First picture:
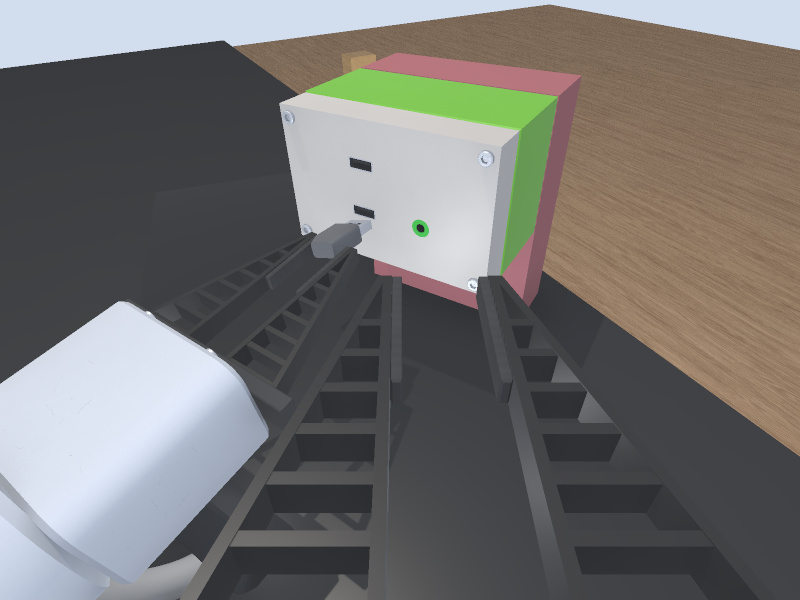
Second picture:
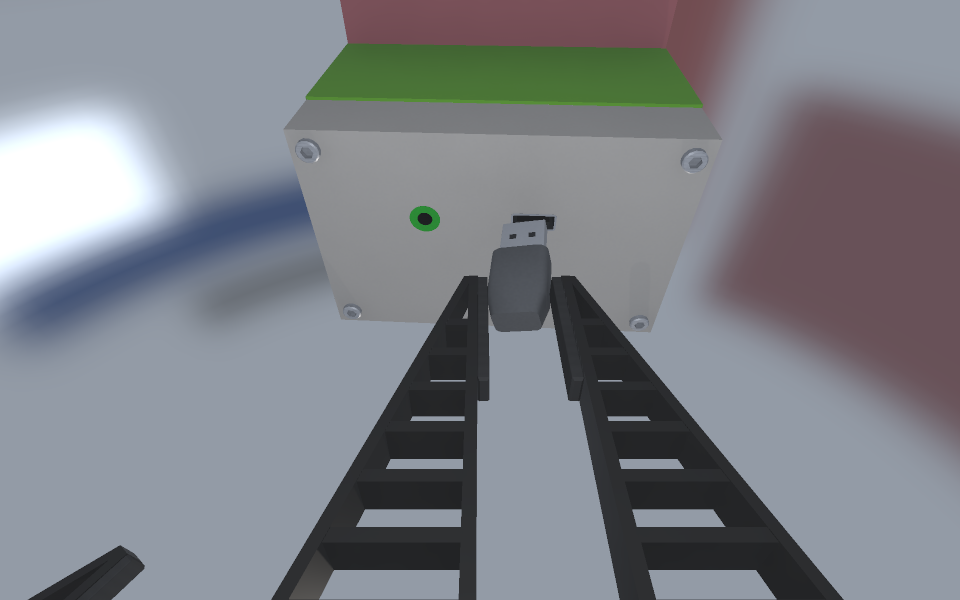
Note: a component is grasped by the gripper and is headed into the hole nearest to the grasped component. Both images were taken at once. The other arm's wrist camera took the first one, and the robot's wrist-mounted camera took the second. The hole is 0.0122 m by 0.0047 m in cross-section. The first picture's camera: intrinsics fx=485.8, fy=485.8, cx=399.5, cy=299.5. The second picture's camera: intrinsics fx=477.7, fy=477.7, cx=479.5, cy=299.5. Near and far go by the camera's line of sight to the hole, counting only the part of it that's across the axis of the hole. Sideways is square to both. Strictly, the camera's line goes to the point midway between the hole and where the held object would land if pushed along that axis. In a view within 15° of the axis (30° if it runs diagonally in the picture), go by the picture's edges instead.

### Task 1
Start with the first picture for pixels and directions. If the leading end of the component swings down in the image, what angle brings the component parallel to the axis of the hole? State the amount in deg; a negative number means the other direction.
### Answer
-3
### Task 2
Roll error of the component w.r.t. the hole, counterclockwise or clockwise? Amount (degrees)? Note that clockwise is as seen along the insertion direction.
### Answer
counterclockwise, 14°
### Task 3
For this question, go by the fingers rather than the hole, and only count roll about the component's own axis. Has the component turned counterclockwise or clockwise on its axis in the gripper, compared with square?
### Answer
counterclockwise
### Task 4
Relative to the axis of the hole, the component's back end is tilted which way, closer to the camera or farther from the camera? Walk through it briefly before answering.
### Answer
If it were straight, the component would be seen about 46° from end-on
It's seen about 39° from end-on
Its back end leans 46 - 39 = 7° closer to the camera, so its leading end points farther from the camera
Answer: closer
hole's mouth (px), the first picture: [364, 211]
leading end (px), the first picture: [361, 224]
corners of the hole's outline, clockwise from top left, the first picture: [353, 204], [374, 210], [374, 219], [354, 213]
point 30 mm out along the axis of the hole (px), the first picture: [327, 240]
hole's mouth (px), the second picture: [533, 222]
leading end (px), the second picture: [525, 227]
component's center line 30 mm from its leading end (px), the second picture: [517, 311]
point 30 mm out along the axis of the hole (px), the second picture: [535, 292]
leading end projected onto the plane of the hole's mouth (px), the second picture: [525, 214]
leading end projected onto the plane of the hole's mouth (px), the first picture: [368, 218]
